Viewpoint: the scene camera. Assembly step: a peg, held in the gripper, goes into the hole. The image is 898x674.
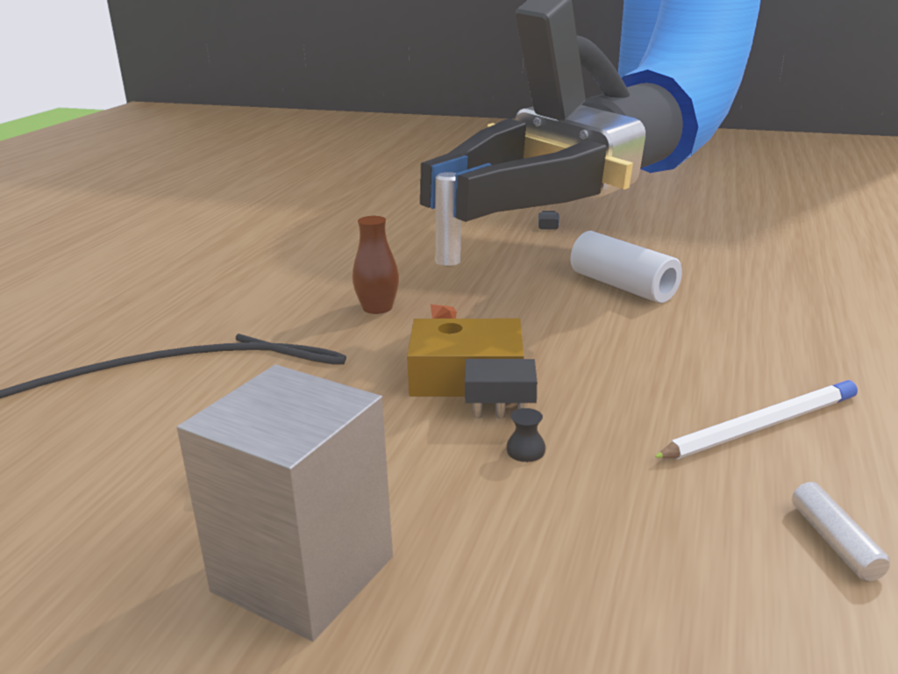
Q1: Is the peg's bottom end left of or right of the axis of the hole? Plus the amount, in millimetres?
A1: 1 mm left
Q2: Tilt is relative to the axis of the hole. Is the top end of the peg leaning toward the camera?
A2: No
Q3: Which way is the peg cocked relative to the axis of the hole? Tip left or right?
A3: left
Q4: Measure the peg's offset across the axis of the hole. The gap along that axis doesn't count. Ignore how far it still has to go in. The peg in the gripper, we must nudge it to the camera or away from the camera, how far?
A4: Away from the camera, 4 mm.
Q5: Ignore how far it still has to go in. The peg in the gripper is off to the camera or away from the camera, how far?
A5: To the camera, 4 mm.
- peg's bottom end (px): [447, 263]
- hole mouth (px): [450, 328]
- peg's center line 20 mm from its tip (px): [448, 228]
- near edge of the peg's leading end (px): [447, 266]
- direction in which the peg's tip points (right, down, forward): [-0.01, 0.91, 0.41]
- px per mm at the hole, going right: 1.7
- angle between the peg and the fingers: 87°
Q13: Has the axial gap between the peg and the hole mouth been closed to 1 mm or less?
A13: no
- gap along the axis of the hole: 41 mm
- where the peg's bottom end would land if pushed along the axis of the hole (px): [449, 331]
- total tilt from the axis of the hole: 3°
